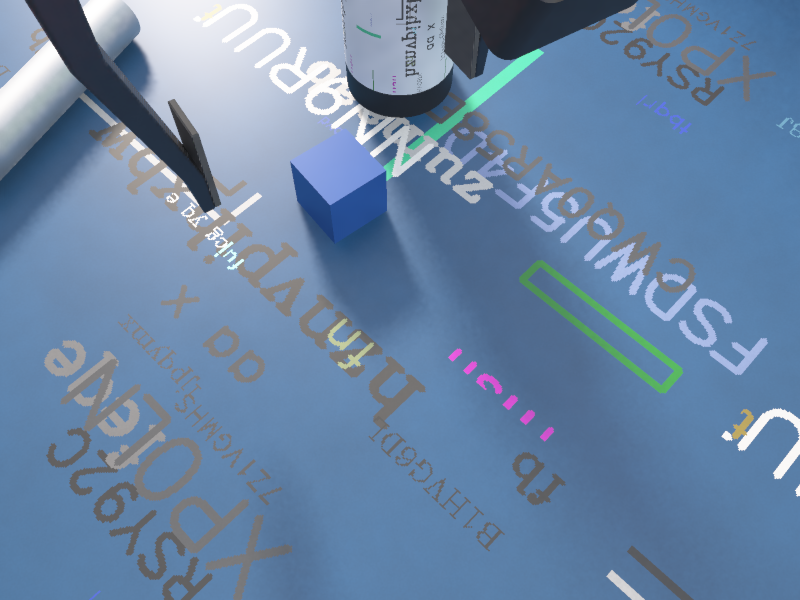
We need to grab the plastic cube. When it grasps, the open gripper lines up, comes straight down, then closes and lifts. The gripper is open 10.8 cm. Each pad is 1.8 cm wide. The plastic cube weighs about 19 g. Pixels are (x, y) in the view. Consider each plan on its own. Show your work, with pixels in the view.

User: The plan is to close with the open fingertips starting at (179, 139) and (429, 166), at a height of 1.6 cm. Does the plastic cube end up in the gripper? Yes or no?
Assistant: Way in: clear.
The fingers overlap it by 1.1 cm from their tips.
They meet a corner or a slope.
That's too steep for friction to hold.
Answer: No

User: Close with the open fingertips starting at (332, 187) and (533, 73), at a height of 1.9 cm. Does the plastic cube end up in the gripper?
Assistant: Way in: a finger hits the plastic cube at (341, 189).
Answer: No
